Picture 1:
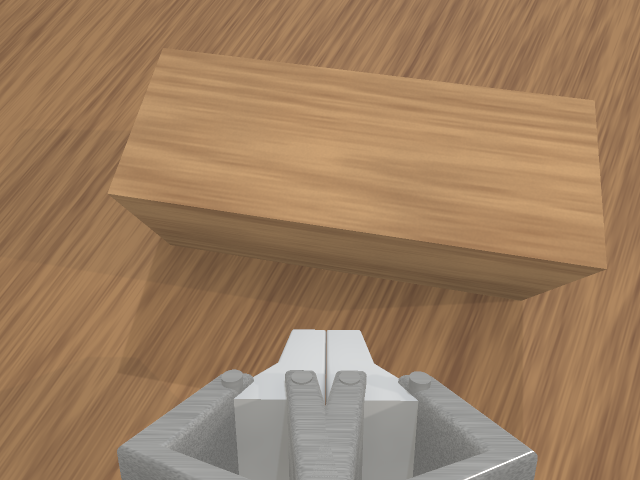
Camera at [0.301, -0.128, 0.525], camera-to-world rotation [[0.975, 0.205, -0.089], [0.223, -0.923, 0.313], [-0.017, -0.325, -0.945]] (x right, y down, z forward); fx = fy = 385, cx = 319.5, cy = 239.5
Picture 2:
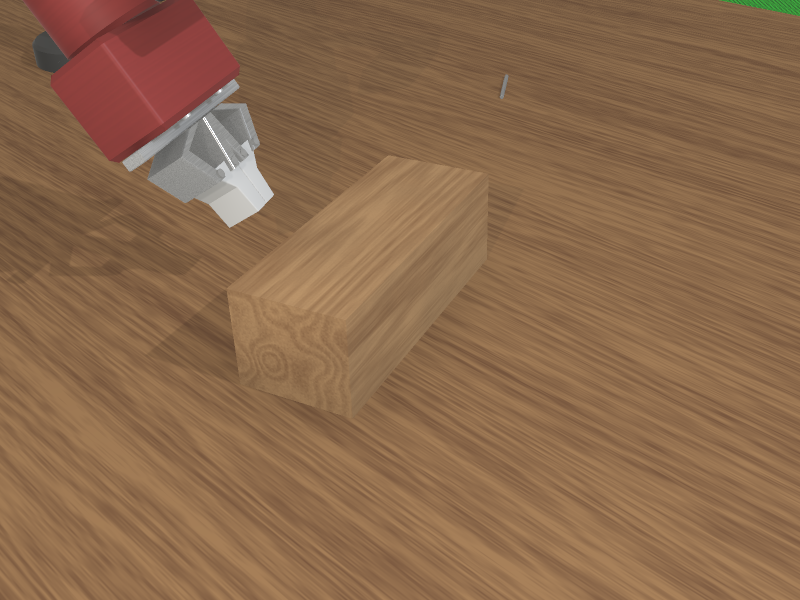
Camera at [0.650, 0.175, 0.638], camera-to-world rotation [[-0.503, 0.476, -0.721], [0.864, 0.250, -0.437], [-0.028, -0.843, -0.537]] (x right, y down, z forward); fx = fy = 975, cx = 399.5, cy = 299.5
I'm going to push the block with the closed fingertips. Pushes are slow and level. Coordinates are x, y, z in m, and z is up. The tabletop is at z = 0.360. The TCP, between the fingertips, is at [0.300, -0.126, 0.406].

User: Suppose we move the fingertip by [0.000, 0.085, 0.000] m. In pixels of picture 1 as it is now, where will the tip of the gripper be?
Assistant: [378, 122]

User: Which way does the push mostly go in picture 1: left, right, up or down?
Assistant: up

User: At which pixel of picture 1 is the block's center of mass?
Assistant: [353, 182]

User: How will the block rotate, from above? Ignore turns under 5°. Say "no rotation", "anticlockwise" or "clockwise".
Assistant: anticlockwise

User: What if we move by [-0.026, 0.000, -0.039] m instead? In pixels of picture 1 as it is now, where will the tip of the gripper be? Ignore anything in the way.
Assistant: [262, 350]

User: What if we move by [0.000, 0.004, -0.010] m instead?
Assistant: [328, 352]

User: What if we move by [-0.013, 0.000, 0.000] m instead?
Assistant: [284, 354]

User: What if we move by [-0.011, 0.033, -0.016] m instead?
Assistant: [316, 265]
